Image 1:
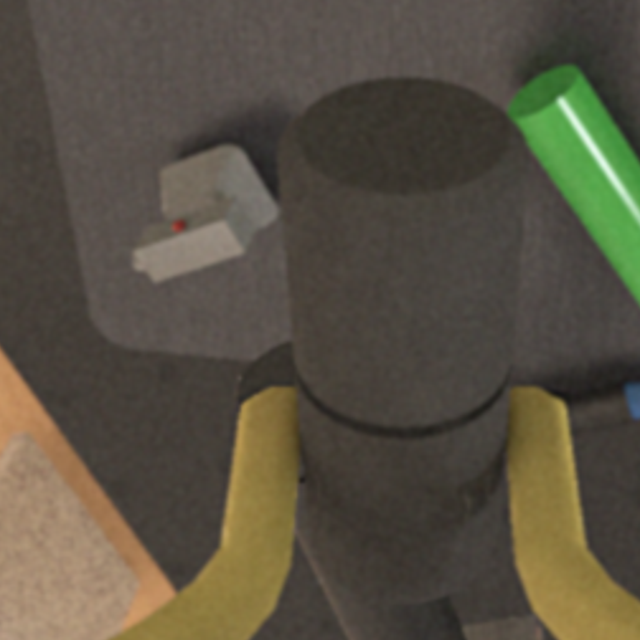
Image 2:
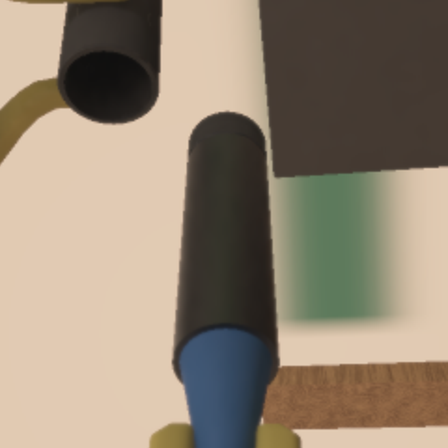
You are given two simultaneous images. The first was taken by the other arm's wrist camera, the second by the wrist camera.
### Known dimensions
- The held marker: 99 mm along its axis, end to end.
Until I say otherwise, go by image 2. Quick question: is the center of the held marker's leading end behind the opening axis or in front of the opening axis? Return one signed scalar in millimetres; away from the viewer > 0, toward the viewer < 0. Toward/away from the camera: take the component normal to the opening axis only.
12.0
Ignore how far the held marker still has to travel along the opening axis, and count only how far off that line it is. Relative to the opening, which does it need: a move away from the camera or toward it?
toward
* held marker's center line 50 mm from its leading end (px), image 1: (398, 614)
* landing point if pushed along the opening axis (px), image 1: (291, 366)
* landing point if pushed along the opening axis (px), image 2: (227, 138)
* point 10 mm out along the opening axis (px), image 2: (105, 123)
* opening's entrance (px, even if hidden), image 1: (403, 523)
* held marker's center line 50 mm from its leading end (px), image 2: (226, 299)
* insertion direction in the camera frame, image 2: [-0.02, -0.84, 0.55]
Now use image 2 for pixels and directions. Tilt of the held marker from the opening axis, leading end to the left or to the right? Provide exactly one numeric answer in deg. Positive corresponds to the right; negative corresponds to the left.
3
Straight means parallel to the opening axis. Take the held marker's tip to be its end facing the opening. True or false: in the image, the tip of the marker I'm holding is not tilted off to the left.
True
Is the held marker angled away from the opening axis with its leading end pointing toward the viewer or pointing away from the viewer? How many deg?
away, 15°
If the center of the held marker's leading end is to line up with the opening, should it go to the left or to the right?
left
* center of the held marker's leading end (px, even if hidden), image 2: (227, 144)
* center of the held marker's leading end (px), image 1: (292, 378)
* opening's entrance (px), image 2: (108, 87)
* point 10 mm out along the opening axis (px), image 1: (403, 580)
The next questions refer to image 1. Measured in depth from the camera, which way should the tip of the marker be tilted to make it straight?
Toward the camera
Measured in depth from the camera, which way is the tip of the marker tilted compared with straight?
Away from the camera
